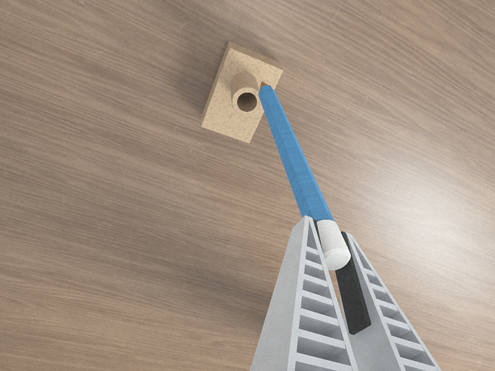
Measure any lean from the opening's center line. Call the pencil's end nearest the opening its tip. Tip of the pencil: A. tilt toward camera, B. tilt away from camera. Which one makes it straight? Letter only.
B
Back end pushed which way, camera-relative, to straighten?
Toward the camera.
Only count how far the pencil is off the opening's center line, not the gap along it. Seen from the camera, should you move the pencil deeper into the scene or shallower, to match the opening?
Deeper
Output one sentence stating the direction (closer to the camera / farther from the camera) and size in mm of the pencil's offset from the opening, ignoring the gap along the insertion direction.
The pencil is 11 mm closer to the camera.
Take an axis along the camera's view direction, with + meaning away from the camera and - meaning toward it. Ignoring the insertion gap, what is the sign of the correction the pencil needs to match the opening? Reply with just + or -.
+
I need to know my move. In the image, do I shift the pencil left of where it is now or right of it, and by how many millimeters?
Left of it, 12 mm
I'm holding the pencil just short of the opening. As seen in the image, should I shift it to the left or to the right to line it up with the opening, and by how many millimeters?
To the left, 12 mm
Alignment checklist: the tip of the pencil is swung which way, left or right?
left
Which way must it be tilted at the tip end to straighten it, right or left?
right
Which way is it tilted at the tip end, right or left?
left
